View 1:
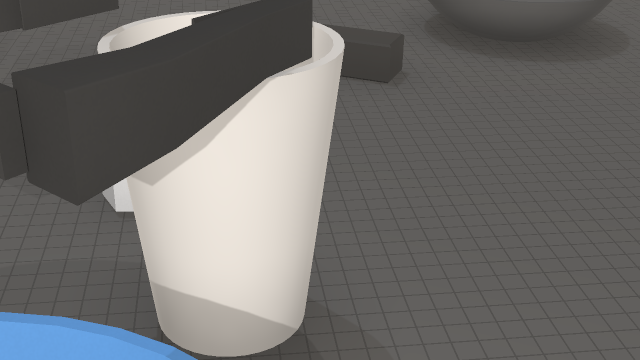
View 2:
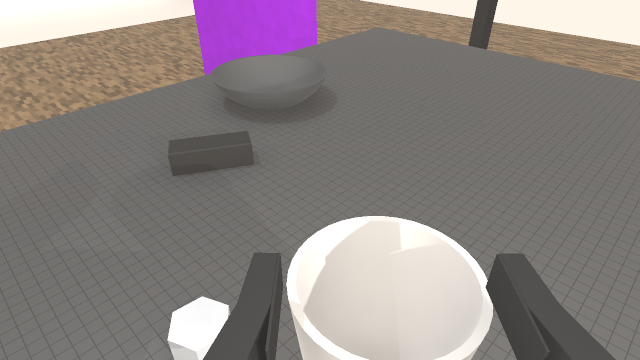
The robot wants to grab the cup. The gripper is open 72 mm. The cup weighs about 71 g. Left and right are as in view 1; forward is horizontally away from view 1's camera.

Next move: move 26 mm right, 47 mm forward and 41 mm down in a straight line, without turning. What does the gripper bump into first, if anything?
The cup
